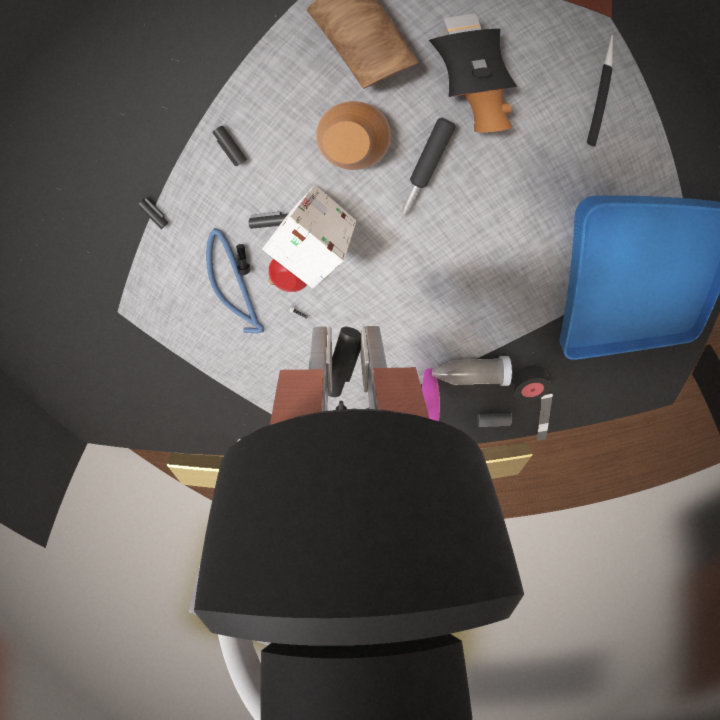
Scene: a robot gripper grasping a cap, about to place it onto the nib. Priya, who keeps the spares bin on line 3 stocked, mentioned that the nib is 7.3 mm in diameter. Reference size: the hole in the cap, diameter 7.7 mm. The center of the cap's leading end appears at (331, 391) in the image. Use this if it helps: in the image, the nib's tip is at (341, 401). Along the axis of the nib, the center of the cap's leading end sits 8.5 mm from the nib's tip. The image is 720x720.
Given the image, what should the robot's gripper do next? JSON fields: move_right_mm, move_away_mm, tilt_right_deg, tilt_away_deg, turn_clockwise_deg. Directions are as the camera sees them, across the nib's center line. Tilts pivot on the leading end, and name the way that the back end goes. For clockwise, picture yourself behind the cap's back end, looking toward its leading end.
{"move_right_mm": 4.7, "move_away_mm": 0.2, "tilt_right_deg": -16, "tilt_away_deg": -9, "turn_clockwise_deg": 0}
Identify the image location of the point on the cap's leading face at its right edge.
(341, 393)
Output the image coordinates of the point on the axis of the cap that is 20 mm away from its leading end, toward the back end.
(342, 359)
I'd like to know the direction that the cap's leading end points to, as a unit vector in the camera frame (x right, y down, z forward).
[-0.29, 0.83, 0.47]
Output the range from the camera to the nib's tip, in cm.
17.3 cm
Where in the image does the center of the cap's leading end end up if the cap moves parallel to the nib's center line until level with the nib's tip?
(332, 402)
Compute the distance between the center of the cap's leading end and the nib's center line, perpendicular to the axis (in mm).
4.7
